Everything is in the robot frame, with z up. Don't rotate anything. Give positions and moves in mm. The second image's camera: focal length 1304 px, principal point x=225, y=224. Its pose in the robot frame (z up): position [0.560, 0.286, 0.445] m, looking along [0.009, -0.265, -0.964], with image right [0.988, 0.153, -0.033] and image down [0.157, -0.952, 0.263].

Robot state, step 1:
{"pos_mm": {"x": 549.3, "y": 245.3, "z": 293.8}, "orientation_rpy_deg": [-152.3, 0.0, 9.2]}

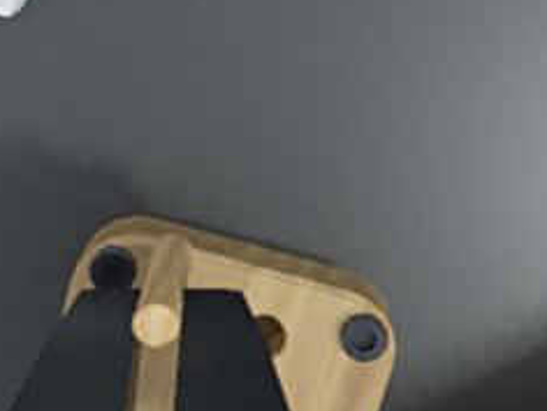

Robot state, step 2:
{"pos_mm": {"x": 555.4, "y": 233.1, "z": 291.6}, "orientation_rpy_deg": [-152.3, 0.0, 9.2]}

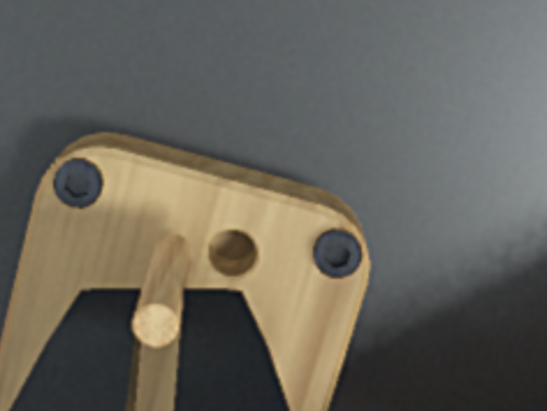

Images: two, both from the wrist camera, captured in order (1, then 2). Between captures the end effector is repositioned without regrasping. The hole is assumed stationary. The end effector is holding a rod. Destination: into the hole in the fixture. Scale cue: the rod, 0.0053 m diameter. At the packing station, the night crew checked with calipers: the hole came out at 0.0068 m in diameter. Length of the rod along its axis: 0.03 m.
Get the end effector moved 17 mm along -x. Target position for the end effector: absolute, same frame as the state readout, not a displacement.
{"x": 538.4, "y": 233.1, "z": 291.6}
